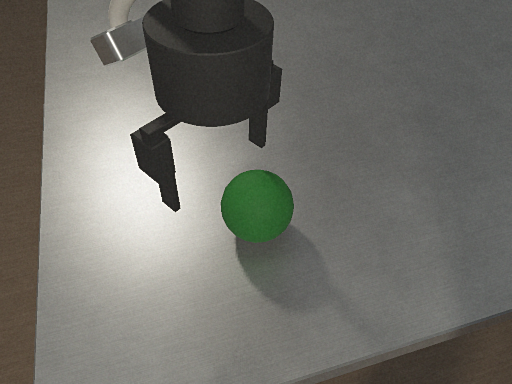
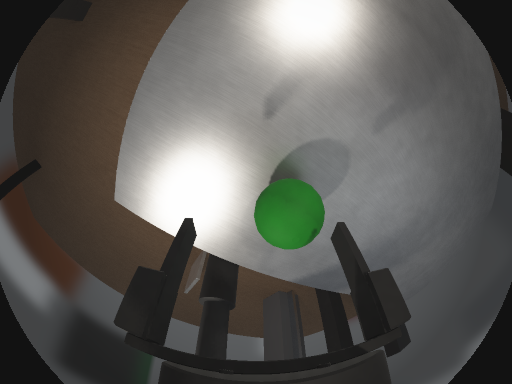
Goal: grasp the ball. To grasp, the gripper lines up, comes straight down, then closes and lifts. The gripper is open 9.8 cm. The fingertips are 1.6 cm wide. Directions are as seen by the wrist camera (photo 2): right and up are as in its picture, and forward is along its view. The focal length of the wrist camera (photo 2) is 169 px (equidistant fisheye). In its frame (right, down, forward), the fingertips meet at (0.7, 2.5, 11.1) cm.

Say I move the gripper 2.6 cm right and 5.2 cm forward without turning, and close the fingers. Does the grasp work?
Yes.

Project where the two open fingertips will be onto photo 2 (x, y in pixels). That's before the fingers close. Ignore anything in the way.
(239, 216) and (333, 217)

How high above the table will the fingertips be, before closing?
4.1 cm

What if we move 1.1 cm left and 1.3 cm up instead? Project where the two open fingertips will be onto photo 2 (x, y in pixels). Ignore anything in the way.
(180, 206) and (320, 211)

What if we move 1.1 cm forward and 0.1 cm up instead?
(200, 222) and (327, 225)
